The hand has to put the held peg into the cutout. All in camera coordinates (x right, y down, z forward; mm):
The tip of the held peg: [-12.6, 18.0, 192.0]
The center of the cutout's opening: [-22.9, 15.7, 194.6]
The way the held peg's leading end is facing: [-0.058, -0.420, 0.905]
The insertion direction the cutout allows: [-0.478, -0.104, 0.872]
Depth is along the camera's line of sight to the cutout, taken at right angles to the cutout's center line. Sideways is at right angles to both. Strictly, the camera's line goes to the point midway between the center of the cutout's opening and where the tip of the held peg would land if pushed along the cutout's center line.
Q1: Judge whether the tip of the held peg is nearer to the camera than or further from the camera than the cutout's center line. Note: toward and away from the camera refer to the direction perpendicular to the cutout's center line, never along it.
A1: Further
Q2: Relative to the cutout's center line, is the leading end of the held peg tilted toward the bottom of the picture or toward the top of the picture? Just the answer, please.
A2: Up
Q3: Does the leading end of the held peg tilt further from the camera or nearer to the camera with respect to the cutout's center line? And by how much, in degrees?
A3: 14° further
